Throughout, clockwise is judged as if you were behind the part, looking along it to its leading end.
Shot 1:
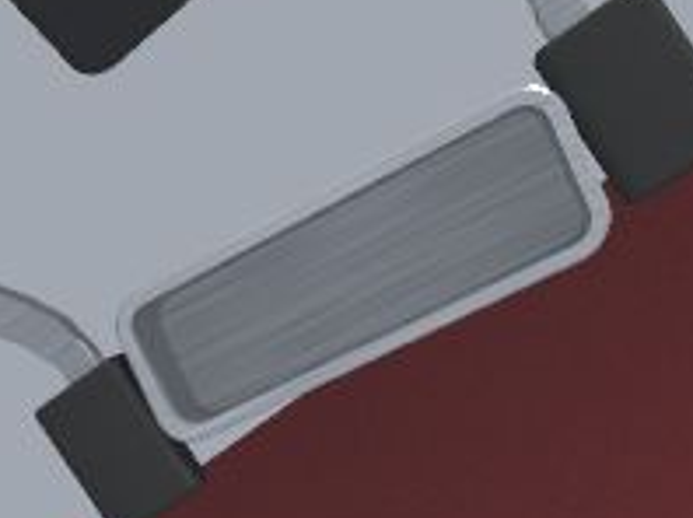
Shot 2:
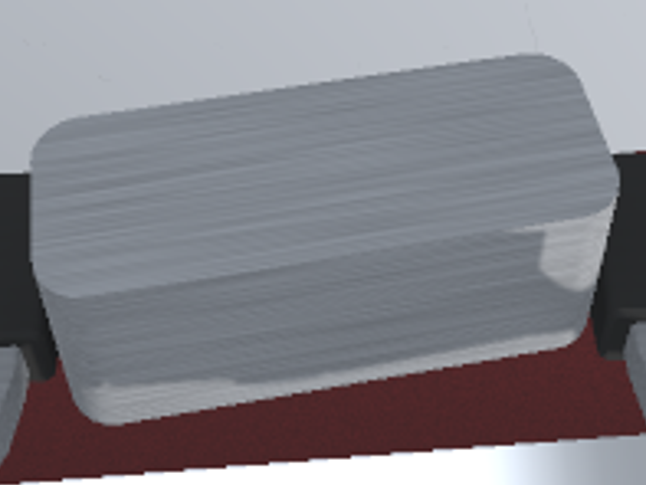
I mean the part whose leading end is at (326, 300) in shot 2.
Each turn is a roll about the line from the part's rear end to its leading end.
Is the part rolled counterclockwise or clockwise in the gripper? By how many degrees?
Counterclockwise, 8°

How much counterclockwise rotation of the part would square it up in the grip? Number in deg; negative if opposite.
-8
